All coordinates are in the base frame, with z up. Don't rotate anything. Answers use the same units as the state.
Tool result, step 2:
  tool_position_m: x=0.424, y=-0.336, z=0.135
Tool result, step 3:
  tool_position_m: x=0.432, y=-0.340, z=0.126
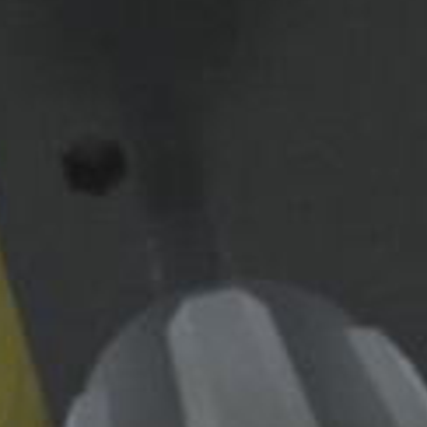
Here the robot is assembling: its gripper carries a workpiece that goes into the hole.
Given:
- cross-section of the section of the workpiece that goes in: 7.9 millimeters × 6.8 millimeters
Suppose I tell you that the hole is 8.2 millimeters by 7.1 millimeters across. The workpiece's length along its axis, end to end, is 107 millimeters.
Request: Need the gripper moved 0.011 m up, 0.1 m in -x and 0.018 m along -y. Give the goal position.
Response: x=0.332, y=-0.358, z=0.137
